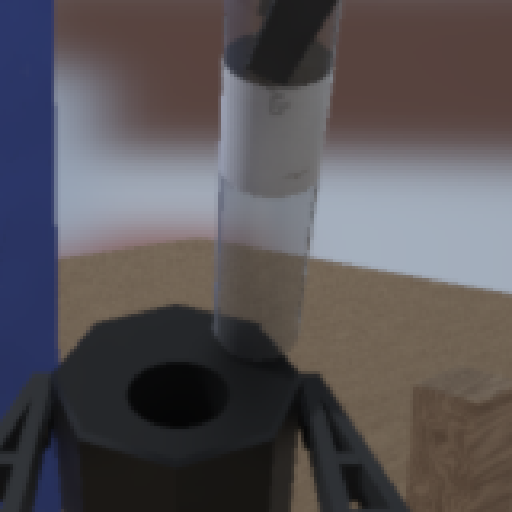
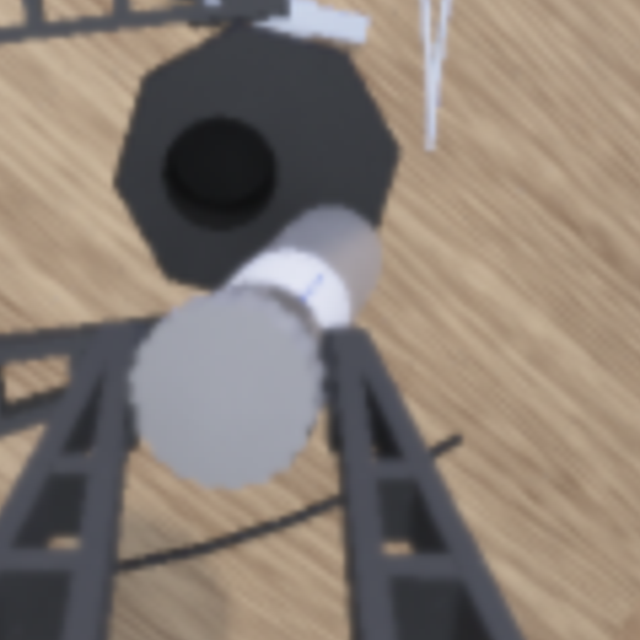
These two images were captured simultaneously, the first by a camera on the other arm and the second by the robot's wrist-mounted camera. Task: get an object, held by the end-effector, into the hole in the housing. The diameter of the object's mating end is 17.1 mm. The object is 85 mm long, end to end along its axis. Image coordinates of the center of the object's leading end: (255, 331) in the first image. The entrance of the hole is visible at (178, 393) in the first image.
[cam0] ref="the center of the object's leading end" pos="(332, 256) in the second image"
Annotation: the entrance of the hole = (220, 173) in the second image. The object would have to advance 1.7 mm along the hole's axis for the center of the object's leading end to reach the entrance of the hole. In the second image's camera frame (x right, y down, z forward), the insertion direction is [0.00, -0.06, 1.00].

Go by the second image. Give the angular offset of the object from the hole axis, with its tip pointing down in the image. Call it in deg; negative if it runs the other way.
-1.2

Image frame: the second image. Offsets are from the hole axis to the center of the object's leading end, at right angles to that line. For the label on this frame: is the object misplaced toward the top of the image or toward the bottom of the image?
Bottom

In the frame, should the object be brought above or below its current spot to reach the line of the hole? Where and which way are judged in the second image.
Above

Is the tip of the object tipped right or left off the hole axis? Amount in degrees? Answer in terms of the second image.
11.8° right

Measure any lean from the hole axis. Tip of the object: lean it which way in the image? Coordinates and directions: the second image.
Left
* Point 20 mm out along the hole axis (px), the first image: (178, 304)
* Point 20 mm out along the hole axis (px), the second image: (218, 188)
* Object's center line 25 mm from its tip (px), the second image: (308, 287)
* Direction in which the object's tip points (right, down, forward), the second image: [0.21, -0.08, 0.97]
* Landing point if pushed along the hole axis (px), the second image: (331, 255)
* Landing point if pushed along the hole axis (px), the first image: (255, 338)
